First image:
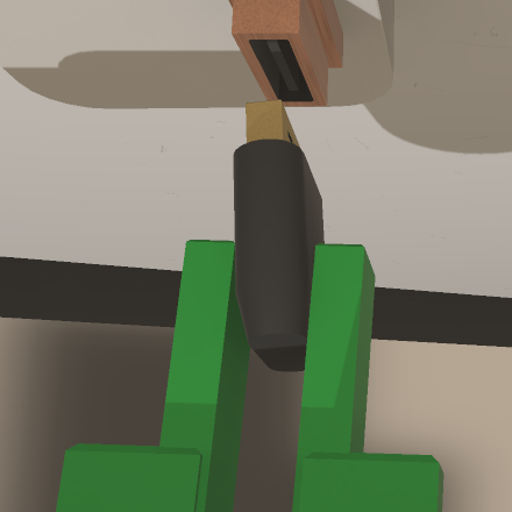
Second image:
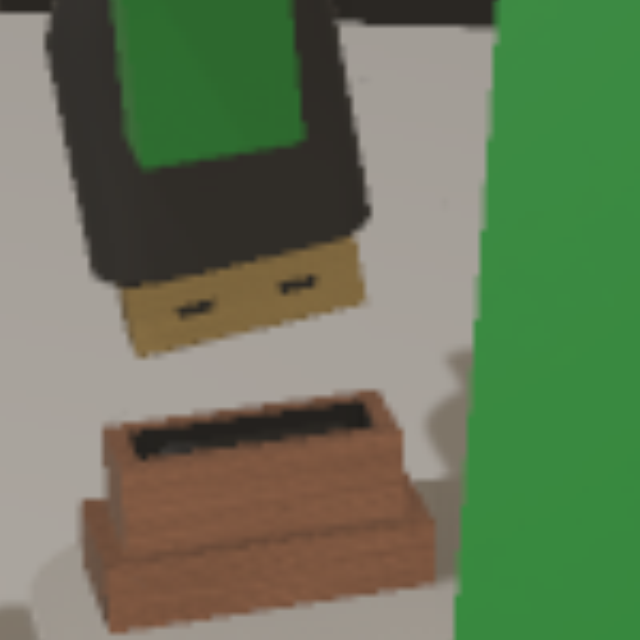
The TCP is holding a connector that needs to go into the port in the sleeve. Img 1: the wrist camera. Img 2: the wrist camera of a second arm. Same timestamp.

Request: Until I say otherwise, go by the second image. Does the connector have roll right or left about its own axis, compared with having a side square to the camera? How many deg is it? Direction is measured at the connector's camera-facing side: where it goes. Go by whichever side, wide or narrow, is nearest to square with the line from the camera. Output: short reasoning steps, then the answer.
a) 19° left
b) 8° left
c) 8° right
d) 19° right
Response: Across its tip, its midline runs from (132, 351) to (361, 296)
Square to the camera, that would run from (131, 346) to (364, 300)
So it's rolled about 8° right
So: c

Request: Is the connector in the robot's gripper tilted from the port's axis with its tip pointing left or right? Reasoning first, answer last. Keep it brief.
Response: Tip at (248, 323)
10 mm back along its center line: (226, 210)
If it were straight, that would be at (243, 212)
The difference has a component of 16.7 px left
At about 12.4 px/mm, that's 16.7 / 12.4 = 1.3 mm
Its tail end leans asin(1.3 / 10) = 7° that way, so its tip points right
So: right

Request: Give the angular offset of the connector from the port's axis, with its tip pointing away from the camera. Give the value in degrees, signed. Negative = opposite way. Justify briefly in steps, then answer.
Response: Tip at (248, 323)
10 mm back along its center line: (226, 210)
If it were straight, that would be at (243, 212)
The difference has a component of 3.4 px away from the camera
At about 4.63 px/mm, that's 3.4 / 4.63 = 0.7 mm
Its tail end leans asin(0.7 / 10) = 4° that way, so its tip points toward the camera
So: -4
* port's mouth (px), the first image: (283, 72)
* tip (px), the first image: (278, 135)
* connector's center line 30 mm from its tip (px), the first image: (286, 332)
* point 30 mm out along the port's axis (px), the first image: (275, 270)
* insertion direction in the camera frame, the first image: [-0.01, -0.97, 0.23]
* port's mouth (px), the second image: (252, 429)
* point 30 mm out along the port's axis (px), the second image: (237, 95)
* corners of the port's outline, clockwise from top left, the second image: (126, 432), (362, 400), (377, 426), (138, 460)
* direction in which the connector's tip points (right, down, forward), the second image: [0.12, 0.94, 0.31]
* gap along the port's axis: 9.9 mm
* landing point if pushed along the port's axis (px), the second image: (253, 431)
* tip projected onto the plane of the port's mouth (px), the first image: (281, 72)
